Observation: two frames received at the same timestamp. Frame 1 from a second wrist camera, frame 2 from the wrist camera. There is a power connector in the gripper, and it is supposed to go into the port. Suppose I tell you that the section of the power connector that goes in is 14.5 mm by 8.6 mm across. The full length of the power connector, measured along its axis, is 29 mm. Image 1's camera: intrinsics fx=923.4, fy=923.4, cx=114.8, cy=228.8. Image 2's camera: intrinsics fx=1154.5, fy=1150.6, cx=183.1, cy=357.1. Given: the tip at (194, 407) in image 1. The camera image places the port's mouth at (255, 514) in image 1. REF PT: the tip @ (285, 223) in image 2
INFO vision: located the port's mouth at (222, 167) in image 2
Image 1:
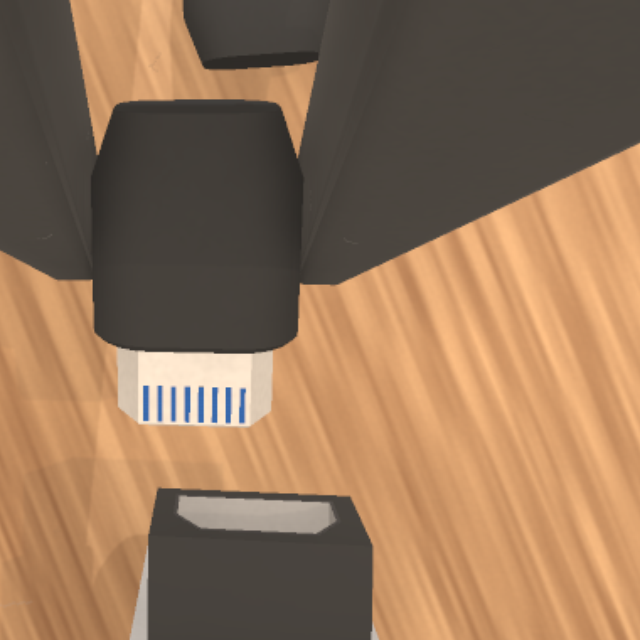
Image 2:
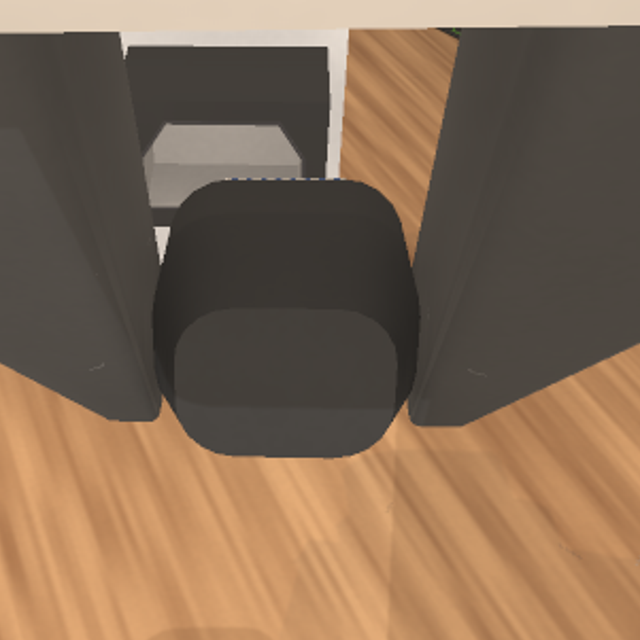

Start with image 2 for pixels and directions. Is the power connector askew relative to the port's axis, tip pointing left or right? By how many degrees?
0°
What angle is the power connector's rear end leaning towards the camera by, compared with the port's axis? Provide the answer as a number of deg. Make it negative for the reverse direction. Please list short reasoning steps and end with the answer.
If it were straight, the power connector would be seen about 34° from end-on
It's seen about 22° from end-on
Its rear end leans 34 - 22 = 12° closer to the camera, so its tip points farther from the camera
=> +12
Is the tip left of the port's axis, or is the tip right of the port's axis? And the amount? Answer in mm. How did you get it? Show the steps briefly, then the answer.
Tip at (285, 223), port at (222, 167)
Gap along the axis ≈ 10.3 mm
Pushed straight in, it lands at (286, 163)
Its miss has a component of 63.6 px right
Scale that way ≈ 10.51 px/mm
Offset = 63.6 / 10.51 = 6.1 mm
=> Right, 6.1 mm
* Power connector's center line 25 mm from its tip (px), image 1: (196, 149)
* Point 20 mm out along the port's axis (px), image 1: (259, 307)
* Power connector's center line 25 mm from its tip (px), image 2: (284, 357)
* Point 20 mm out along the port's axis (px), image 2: (210, 292)
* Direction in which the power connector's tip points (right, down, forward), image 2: [0.08, -0.47, 0.88]
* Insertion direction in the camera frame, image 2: [0.07, -0.64, 0.76]
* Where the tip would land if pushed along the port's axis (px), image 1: (192, 513)
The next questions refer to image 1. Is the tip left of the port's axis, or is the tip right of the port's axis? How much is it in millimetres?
Left, 6.1 mm
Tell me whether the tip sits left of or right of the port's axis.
Left
